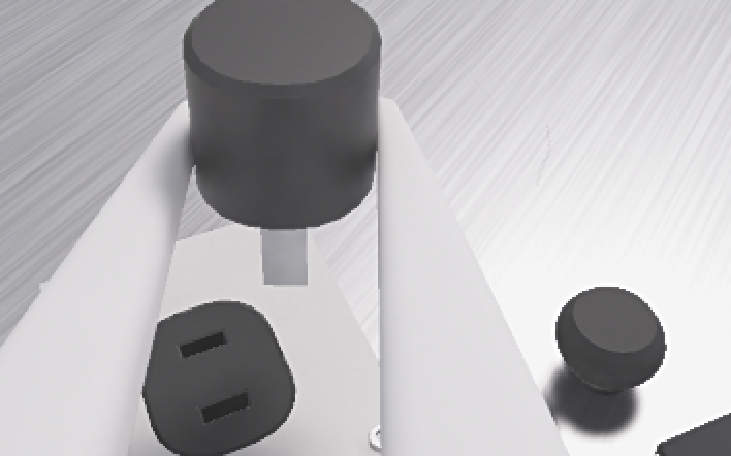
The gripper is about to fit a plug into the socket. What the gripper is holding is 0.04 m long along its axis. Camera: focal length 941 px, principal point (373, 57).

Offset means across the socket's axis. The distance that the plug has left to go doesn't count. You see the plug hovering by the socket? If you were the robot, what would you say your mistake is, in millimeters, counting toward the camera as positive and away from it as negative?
-2.5 mm

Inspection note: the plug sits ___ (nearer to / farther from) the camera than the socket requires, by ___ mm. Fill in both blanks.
Farther from, 2.5 mm

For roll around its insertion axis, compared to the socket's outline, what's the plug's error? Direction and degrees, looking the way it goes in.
Clockwise 24°

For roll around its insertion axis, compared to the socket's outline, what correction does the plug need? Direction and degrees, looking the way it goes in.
Counterclockwise 24°

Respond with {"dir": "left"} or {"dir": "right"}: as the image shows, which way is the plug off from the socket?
{"dir": "right"}
